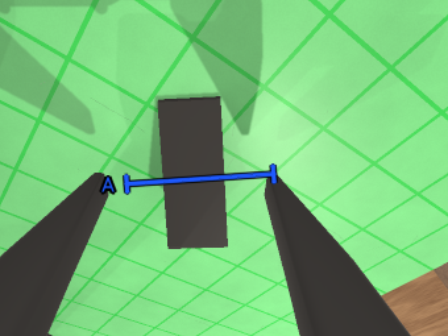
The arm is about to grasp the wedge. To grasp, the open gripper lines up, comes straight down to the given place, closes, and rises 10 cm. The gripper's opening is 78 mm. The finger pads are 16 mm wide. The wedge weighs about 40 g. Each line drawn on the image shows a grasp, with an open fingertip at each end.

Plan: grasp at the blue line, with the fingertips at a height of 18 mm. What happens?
It's held firmly, and lifts cleanly.
